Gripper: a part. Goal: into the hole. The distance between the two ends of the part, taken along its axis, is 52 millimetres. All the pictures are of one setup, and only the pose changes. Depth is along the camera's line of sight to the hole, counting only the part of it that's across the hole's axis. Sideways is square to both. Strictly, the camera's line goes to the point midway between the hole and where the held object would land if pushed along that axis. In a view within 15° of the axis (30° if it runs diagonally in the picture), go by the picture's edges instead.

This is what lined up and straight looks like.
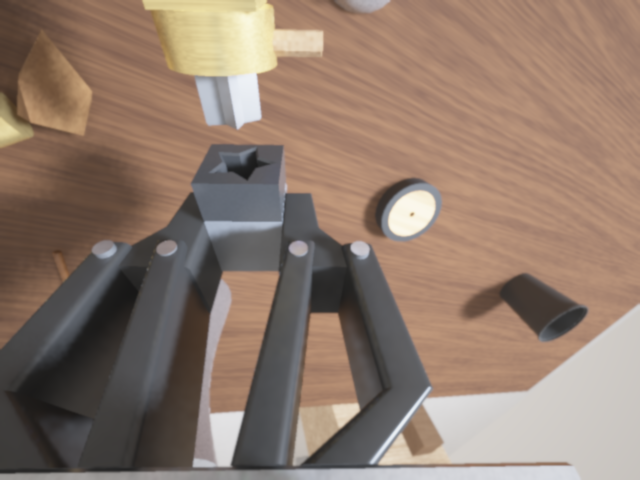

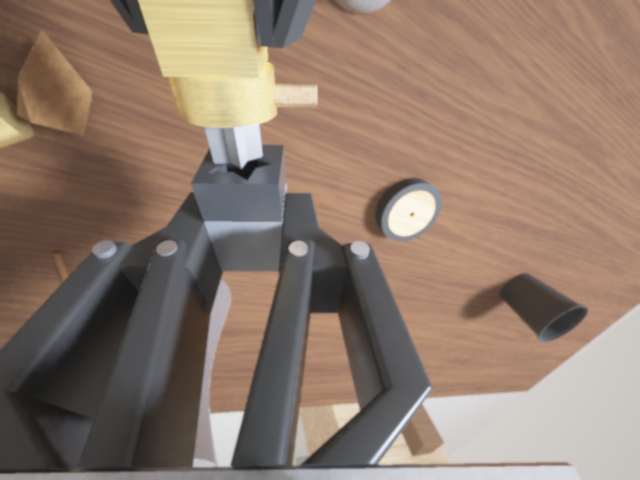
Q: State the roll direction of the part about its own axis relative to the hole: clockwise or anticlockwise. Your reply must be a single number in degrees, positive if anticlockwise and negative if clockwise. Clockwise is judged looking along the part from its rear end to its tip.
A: 0

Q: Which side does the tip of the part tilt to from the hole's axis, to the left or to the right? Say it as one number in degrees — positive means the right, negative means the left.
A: 0
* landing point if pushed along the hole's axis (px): (239, 162)

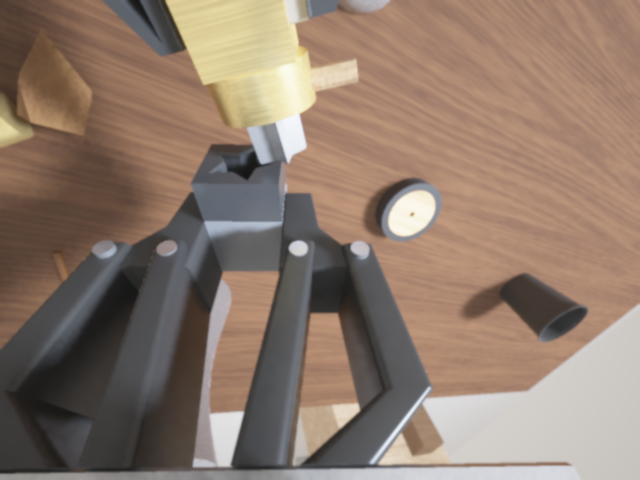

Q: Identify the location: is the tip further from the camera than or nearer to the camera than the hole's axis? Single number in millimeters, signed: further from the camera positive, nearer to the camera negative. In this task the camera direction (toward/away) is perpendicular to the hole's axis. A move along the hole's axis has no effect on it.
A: -2.6

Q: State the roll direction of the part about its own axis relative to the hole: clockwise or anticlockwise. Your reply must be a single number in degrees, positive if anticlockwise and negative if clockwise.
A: 0

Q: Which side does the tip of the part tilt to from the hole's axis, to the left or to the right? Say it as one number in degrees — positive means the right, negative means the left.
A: +12
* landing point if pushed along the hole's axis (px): (282, 163)

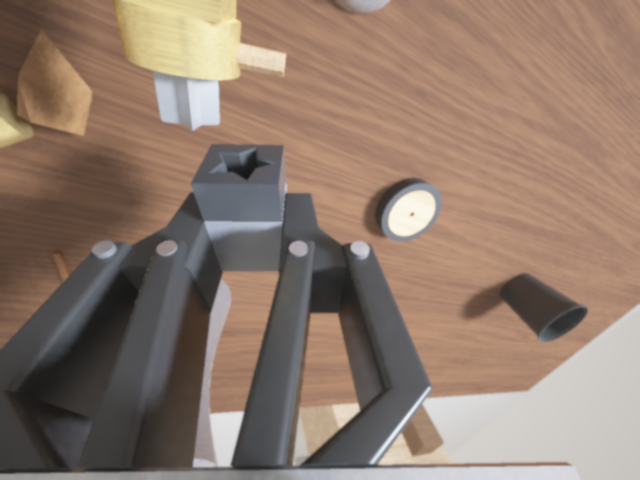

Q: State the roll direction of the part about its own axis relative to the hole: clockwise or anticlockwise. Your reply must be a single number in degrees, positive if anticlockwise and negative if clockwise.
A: +1

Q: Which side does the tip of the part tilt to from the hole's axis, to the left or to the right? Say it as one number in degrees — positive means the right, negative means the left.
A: -10
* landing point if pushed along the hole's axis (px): (203, 162)

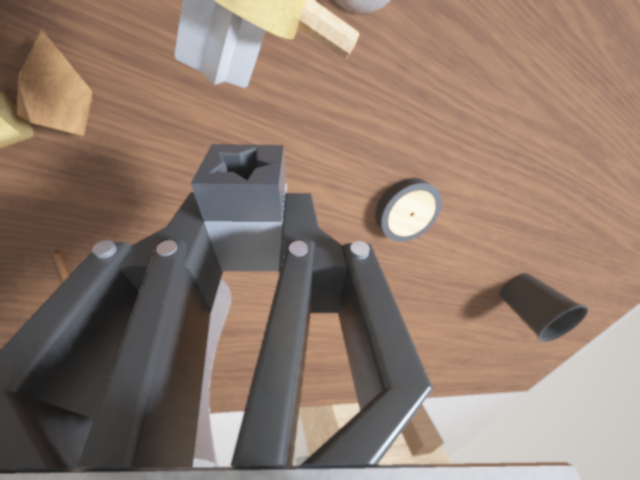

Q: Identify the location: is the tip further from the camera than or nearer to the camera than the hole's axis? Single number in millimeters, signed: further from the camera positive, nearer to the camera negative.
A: -8.6

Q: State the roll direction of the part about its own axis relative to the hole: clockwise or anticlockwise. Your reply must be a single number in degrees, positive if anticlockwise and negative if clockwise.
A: -1

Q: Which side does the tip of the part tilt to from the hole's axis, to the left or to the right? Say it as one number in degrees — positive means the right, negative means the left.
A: -26
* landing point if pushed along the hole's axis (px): (236, 180)

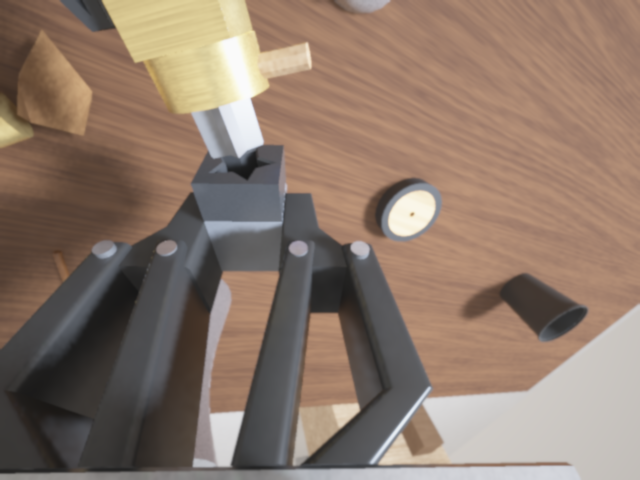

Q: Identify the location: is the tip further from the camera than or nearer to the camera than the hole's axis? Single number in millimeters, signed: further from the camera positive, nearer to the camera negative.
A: -5.0

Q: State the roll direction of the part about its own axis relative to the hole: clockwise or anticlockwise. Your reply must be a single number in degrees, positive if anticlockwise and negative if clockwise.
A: -4

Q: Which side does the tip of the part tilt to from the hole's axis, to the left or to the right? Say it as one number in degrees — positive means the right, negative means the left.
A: +10
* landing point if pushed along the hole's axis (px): (242, 172)

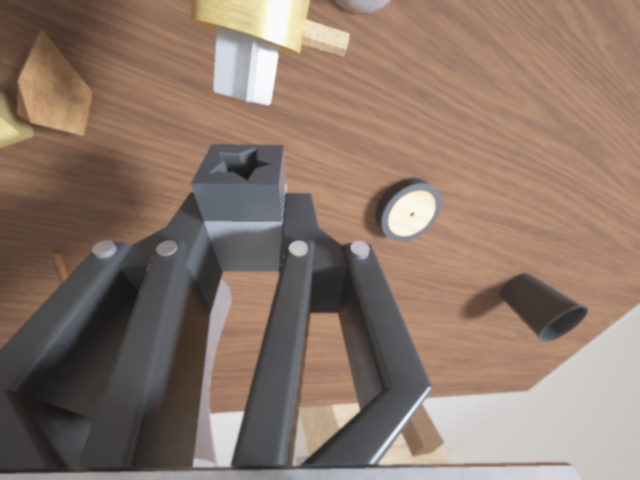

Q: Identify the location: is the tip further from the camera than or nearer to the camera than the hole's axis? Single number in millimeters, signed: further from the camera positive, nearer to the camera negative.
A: +0.1

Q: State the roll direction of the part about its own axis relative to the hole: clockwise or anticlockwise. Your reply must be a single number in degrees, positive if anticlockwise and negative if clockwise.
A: 0

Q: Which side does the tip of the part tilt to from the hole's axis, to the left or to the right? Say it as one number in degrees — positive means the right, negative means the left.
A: -16
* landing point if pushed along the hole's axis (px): (251, 160)

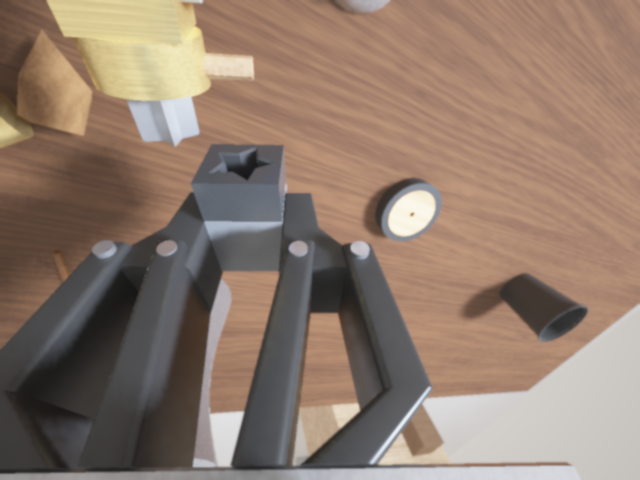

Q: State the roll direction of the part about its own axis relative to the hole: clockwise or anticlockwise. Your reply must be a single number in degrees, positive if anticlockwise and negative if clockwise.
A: +7

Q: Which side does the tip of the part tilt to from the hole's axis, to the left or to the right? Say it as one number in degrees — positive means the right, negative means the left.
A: -3
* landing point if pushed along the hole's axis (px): (182, 164)
